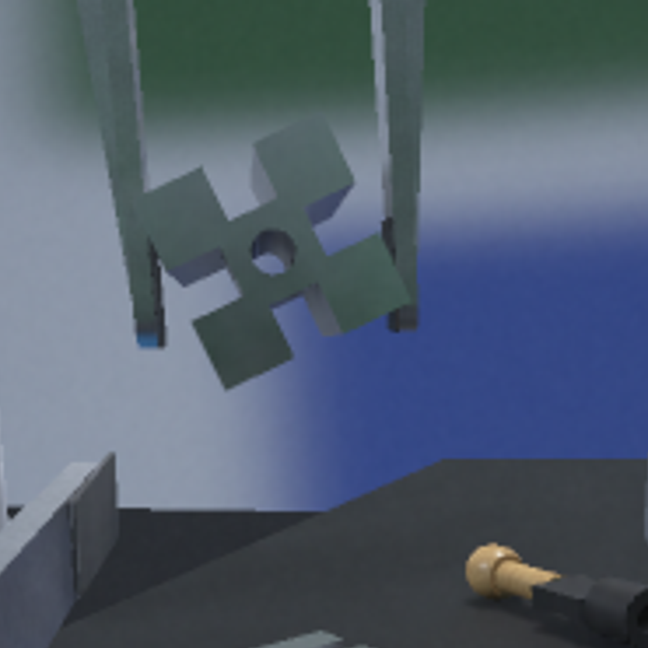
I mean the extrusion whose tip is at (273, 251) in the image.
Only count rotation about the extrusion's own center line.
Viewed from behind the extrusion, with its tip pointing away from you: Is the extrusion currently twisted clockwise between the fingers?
yes
